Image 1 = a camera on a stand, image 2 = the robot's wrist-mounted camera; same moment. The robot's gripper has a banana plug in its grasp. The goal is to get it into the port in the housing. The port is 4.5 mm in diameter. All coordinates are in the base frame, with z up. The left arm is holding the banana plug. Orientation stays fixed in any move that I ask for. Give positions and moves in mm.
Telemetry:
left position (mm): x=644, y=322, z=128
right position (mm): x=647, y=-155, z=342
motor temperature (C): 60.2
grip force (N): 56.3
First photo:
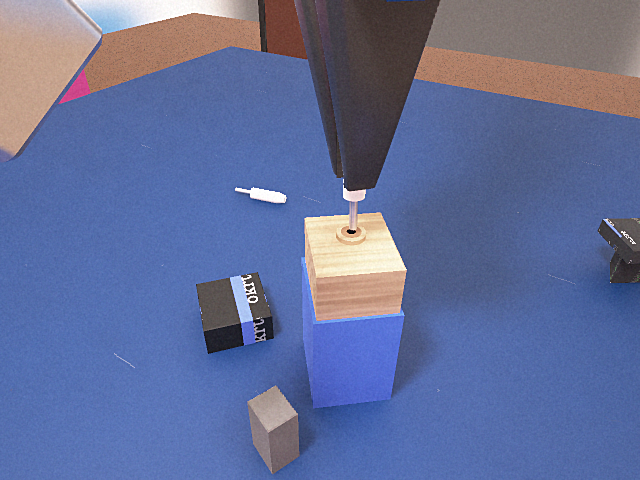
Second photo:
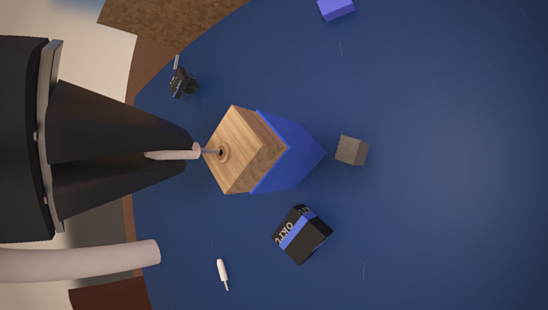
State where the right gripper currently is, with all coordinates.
x=647, y=-155, z=342
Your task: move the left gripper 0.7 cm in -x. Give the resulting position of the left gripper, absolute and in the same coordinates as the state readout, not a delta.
x=637, y=322, z=128
